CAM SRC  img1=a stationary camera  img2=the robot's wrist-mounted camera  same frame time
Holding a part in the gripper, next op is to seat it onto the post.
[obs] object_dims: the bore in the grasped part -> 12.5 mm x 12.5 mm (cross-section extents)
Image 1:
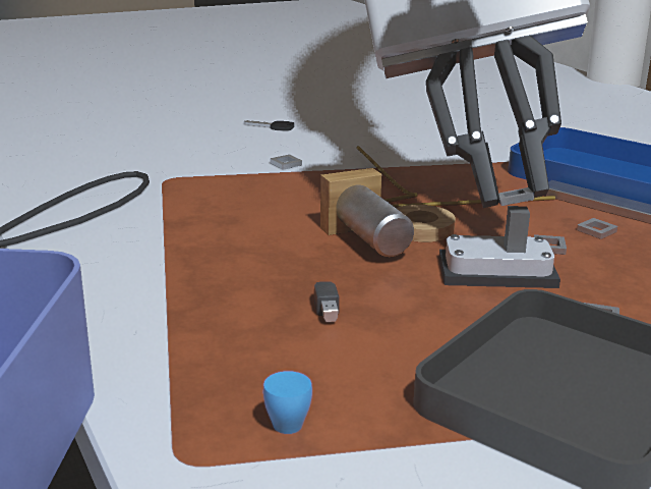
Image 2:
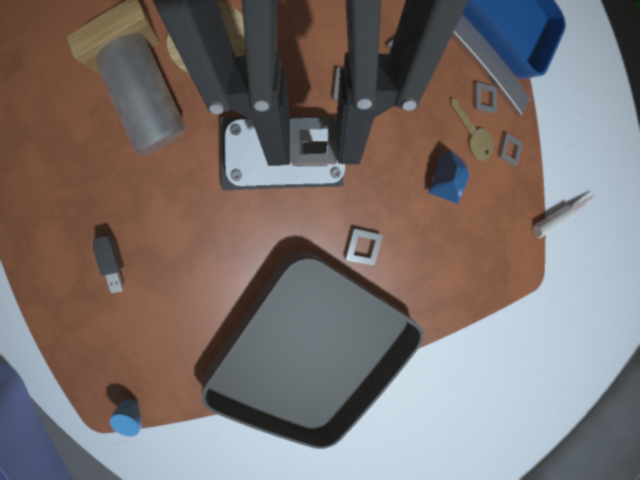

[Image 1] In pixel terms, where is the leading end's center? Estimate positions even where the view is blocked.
(515, 200)
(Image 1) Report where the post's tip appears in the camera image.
(518, 209)
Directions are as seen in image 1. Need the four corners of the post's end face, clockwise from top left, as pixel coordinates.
(507, 205), (526, 206), (530, 213), (510, 212)
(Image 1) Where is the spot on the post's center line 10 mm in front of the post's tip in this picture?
(520, 194)
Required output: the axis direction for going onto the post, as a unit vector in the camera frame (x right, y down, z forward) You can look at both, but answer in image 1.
[-0.01, 0.91, 0.41]
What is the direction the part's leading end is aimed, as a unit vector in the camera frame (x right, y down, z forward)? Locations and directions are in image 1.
[0.21, 0.96, 0.20]
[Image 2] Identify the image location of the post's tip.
(315, 153)
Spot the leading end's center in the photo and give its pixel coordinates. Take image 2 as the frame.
(313, 142)
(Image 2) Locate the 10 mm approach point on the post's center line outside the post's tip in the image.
(320, 153)
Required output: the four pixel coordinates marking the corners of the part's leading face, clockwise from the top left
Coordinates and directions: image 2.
(290, 121), (335, 120), (337, 164), (290, 165)
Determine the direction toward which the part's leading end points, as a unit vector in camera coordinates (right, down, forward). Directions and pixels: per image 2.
[-0.02, 0.00, 1.00]
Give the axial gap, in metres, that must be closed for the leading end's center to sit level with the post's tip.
0.0043 m
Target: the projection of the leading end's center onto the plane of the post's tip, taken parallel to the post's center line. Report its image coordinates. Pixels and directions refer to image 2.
(311, 143)
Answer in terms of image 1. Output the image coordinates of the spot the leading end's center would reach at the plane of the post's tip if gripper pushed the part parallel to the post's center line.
(514, 206)
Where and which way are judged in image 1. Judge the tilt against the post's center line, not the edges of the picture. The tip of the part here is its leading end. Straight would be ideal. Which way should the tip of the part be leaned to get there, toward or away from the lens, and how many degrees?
Away from the lens, 9°
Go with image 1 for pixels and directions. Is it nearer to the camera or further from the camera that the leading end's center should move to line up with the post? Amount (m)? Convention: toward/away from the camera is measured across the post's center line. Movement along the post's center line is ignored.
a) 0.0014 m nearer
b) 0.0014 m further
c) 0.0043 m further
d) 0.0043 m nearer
d
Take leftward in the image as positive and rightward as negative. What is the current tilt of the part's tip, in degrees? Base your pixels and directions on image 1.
-15°
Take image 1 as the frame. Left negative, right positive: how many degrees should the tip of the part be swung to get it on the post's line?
-15°
